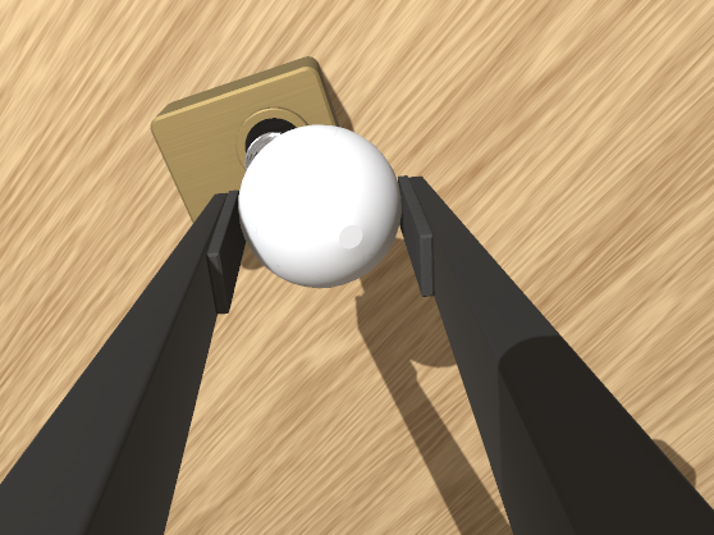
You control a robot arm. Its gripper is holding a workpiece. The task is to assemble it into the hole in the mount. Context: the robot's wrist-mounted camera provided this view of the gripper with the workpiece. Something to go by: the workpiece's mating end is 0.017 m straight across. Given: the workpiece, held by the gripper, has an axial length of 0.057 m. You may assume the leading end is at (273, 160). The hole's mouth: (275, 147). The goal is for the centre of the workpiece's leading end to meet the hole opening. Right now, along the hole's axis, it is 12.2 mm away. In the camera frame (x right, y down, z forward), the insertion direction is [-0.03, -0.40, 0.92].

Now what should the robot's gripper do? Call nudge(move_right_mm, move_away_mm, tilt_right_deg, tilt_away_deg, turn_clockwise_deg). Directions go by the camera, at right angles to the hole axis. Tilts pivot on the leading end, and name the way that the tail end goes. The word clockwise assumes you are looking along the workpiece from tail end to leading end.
nudge(-0.2, -0.1, -19, 5, 0)
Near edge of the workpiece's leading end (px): (278, 133)
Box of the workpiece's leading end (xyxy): [246, 133, 299, 186]
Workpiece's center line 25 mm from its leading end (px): (301, 188)
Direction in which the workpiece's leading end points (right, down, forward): [-0.36, -0.36, 0.86]
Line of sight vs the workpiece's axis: 23°
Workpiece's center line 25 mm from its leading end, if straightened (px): (266, 191)
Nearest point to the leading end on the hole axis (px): (272, 160)
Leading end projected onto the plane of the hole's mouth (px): (275, 148)
